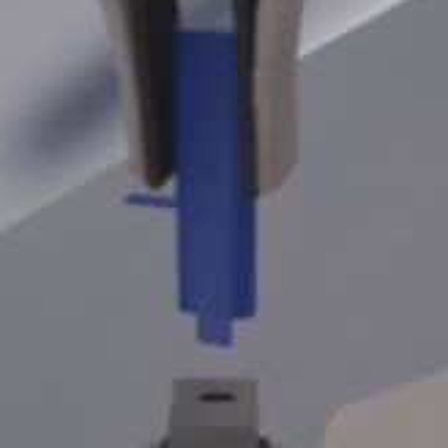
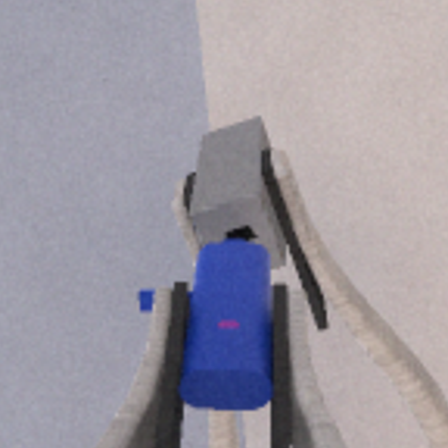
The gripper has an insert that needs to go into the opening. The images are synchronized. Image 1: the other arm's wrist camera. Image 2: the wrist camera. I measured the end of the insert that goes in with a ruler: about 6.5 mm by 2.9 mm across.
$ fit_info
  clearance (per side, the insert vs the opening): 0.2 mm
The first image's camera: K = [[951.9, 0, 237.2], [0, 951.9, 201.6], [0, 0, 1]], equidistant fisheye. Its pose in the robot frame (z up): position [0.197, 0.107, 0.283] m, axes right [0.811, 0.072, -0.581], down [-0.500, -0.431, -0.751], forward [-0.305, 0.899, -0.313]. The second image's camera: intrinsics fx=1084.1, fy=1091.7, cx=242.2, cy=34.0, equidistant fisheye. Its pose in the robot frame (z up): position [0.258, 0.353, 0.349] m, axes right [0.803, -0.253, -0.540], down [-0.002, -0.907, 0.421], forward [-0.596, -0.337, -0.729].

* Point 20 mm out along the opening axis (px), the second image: [237, 276]
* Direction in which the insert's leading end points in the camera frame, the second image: [0.02, -0.21, 0.98]
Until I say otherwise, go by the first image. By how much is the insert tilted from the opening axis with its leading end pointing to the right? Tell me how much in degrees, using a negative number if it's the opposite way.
0
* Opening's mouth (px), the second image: [239, 235]
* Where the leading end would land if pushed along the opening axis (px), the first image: [217, 392]
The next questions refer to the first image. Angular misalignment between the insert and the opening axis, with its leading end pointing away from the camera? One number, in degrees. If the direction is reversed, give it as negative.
0
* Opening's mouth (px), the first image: [217, 397]
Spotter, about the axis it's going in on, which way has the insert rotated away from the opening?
Clockwise
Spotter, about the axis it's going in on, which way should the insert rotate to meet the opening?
Counterclockwise
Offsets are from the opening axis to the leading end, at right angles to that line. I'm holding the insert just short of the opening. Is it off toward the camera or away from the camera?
It's off away from the camera.
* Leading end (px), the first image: [217, 341]
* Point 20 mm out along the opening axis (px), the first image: [216, 294]
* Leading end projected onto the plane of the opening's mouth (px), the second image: [236, 227]
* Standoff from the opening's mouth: 10.1 mm
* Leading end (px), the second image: [234, 246]
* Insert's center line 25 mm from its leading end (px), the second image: [231, 303]
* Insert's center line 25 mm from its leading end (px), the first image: [215, 206]
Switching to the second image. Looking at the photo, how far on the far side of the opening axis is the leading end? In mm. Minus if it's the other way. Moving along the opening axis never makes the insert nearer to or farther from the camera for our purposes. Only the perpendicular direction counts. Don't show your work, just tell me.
-1.8
